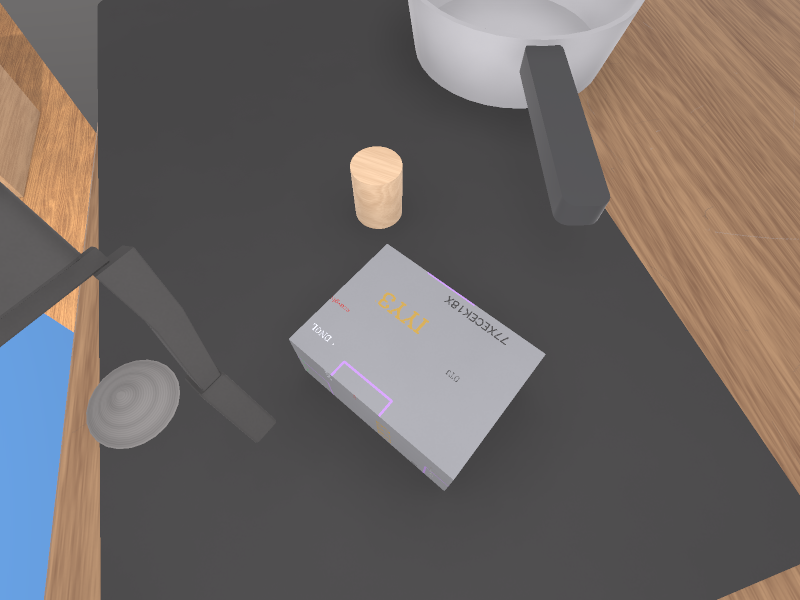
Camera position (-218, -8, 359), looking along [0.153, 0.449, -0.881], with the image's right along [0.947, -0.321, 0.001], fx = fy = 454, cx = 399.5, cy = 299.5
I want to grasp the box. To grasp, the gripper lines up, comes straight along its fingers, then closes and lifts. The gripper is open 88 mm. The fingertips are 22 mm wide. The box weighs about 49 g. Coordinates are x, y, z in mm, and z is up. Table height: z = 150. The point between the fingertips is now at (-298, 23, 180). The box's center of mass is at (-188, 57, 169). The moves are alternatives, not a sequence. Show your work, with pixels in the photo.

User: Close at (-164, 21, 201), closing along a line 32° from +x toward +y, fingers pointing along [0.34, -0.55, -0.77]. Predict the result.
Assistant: Open fingertips: (441, 507) and (577, 315)
Their height above the table: 51 mm
Way in: clear.
Between the pads: nothing. They close 8 mm short of it.
Answer: The fingers miss it, and close on air.

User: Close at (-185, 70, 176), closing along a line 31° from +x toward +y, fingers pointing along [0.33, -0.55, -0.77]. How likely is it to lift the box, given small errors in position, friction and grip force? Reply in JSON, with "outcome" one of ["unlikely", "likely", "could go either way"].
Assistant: Open fingertips: (343, 403) and (470, 264)
Their height above the table: 26 mm
Way in: clear.
The fingers overlap it by 25 mm from their tips.
Width at the pads: 62 mm
Once gripped, the pads press on it head-on.
Weight: about 49 g
Center of mass: (414, 362)
The pads can hold that.
Answer: {"outcome": "likely"}

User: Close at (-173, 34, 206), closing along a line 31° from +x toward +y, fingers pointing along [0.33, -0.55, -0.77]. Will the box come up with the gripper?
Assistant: Open fingertips: (400, 471) and (546, 288)
Their height above the table: 56 mm
Way in: clear.
Between the pads: nothing. They close 14 mm short of it.
Answer: No
